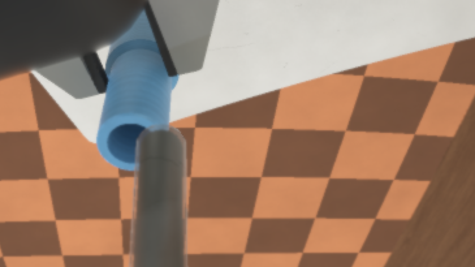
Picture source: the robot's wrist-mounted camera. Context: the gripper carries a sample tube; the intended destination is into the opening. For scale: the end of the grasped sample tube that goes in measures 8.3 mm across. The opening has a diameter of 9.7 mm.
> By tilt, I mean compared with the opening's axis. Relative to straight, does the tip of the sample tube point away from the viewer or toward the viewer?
toward

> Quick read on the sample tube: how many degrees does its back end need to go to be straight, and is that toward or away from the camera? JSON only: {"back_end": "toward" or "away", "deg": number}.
{"back_end": "toward", "deg": 5}

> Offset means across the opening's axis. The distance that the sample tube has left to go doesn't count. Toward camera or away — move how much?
11.6 mm away from the camera.

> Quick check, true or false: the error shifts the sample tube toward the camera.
True

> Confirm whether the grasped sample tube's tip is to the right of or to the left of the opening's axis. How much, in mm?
Right, 5.3 mm

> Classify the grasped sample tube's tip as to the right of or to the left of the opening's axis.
Right

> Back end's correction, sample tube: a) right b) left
b

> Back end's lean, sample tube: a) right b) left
a

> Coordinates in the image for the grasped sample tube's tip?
x=161, y=141

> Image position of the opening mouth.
x=131, y=143

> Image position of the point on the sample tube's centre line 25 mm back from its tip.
x=158, y=256

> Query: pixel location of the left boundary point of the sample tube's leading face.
x=139, y=139

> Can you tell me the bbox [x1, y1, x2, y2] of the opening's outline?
[107, 123, 156, 163]

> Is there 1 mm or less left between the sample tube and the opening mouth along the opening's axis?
No

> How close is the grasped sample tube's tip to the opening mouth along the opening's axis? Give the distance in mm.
14.1 mm

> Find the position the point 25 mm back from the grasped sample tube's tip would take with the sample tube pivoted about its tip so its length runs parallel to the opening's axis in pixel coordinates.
x=152, y=245

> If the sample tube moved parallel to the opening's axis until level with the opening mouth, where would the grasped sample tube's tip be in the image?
x=165, y=97
